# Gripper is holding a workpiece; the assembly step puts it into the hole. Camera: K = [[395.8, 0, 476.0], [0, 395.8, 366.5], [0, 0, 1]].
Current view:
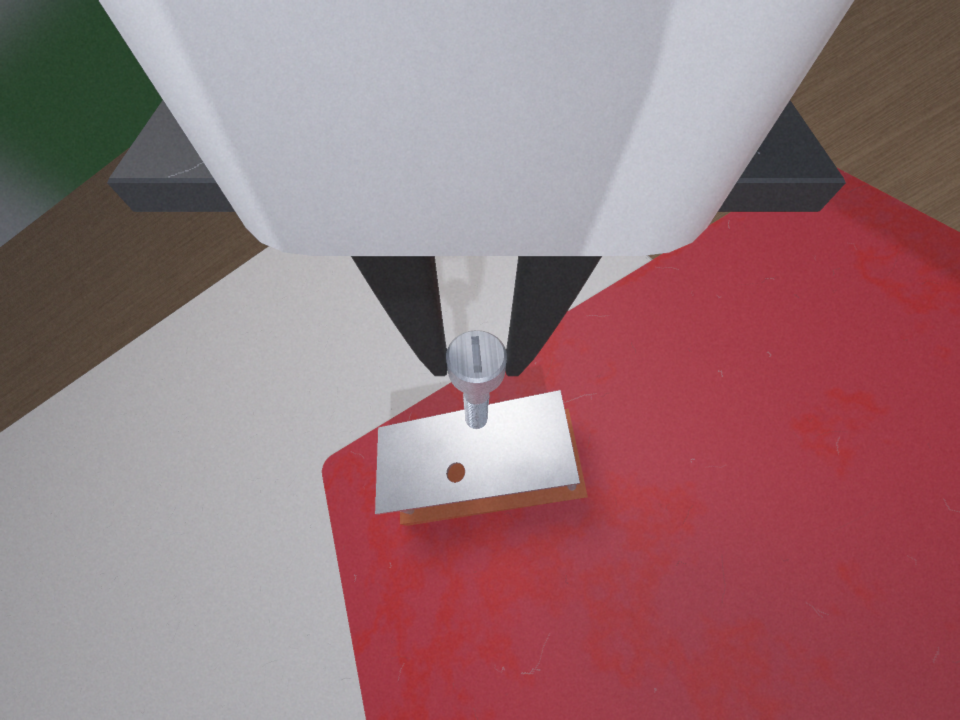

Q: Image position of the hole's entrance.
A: (455, 472)

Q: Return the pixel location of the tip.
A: (476, 418)

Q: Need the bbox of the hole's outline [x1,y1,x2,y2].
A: [446, 462, 465, 482]

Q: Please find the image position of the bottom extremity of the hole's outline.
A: (455, 482)

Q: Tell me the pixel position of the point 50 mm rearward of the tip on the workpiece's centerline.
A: (476, 361)

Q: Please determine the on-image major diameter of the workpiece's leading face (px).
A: 22 px

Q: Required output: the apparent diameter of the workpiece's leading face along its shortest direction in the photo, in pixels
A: 21 px

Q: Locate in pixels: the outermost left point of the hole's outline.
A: (446, 473)

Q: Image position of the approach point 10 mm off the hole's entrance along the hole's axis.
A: (448, 467)

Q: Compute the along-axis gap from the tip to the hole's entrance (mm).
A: 41 mm

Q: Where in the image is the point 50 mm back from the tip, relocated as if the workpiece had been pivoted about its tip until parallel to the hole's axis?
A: (431, 366)

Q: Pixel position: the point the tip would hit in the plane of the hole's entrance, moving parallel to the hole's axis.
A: (499, 445)

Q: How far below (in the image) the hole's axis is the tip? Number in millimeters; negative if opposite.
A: -12

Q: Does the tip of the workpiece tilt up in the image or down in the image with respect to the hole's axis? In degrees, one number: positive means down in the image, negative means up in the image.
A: 0.9

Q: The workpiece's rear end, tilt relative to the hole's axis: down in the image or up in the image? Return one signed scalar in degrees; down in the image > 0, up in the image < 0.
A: -0.9

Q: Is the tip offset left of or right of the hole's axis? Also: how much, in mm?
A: Right, 24 mm

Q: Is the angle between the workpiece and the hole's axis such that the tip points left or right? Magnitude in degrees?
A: Left, 17.1°

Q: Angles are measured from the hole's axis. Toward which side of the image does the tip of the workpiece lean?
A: Left
